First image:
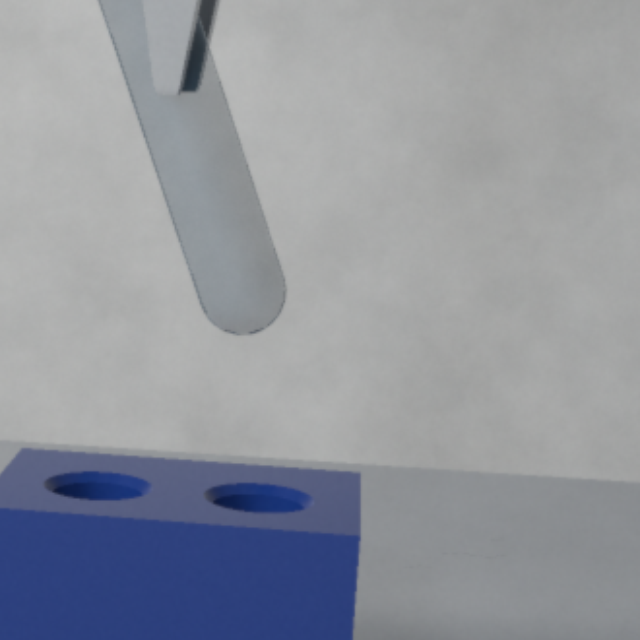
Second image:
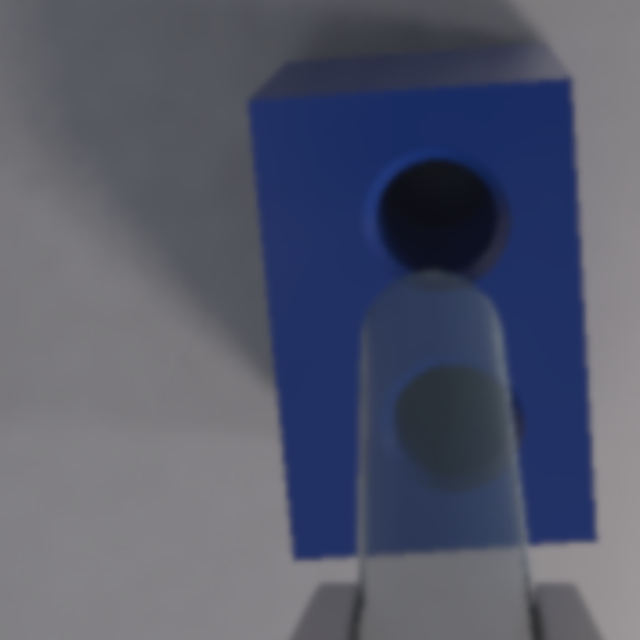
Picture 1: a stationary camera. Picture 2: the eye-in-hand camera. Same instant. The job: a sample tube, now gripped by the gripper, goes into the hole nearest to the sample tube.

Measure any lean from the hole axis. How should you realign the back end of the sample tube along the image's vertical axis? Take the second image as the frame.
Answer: Tilt it up

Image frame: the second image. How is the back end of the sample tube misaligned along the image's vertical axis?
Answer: Tilted down

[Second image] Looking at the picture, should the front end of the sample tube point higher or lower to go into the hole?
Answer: lower

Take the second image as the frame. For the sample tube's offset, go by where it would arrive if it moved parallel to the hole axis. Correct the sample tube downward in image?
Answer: No

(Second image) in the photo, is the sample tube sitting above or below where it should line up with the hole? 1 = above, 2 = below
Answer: 2

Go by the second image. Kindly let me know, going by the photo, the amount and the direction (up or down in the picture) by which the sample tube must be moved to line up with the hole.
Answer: Up, 2.4 mm

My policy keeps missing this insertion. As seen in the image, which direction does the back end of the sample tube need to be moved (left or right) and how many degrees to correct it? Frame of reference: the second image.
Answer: Left, 2 degrees

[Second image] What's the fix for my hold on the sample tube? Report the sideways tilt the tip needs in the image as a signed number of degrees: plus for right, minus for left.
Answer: 2°
